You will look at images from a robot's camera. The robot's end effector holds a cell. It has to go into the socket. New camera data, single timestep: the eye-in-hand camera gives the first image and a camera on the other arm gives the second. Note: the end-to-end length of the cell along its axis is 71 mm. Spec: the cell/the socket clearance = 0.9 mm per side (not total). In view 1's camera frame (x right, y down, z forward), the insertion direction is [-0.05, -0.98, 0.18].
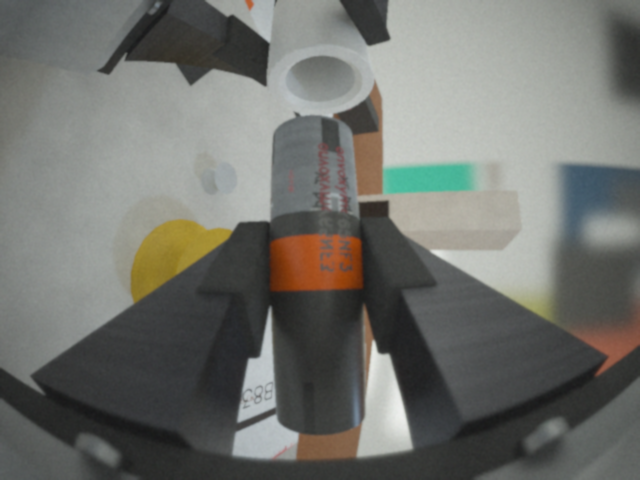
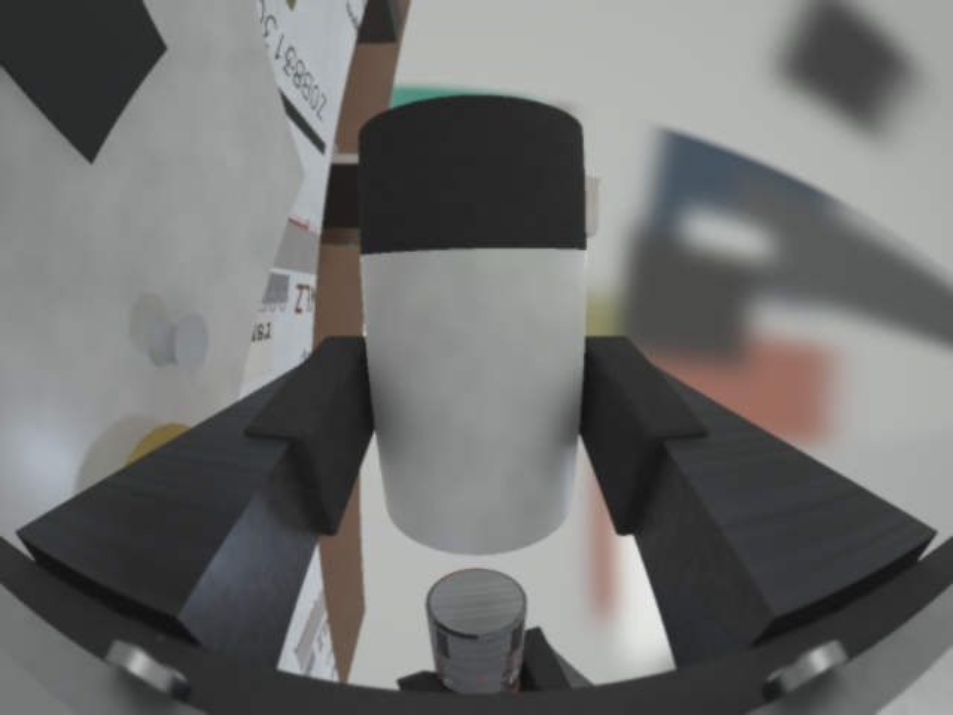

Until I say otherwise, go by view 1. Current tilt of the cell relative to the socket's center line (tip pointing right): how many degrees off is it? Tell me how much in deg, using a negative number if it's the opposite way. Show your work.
Tip at [312, 137]
50 mm back along its center line: [318, 336]
If it were straight, that would be at [322, 335]
The difference has a component of 4.3 px left
At about 4.39 px/mm, that's 4.3 / 4.39 = 1.0 mm
Its rear end leans asin(1.0 / 50) = 1° that way, so its tip points right
=> 1

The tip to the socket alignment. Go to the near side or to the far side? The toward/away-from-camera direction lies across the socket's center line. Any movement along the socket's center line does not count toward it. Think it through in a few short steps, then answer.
View 1: tip at [312, 137], socket at [320, 85]
View 2: tip at [476, 599], socket at [479, 494]
Let g be the gap along the axis, d the offset away from view 1's camera, and s the offset to the right in view 1
s ≈ -3.5 mm
In view 1 it looks 13.9 mm out along the axis: 0.73 g + 0.68 d + 0.02 s = 13.9
In view 2 it looks 22.6 mm out along the axis: 0.83 g - 0.51 d - 0.25 s = 22.6
Solving: g = 23.4 mm, d = -4.6 mm
=> far side

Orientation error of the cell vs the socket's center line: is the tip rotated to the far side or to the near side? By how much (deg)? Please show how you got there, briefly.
If it were straight, the cell would be seen about 58° from end-on
It's seen about 57° from end-on
Its rear end leans 58 - 57 = 1° to the near side, so its tip points to the far side
=> far side, 1 degree
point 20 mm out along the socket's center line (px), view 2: [480, 569]
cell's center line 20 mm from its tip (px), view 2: [477, 652]
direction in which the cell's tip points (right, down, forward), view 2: [-0.01, -0.97, -0.23]
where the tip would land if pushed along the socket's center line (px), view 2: [473, 513]
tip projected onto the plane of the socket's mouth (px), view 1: [309, 75]
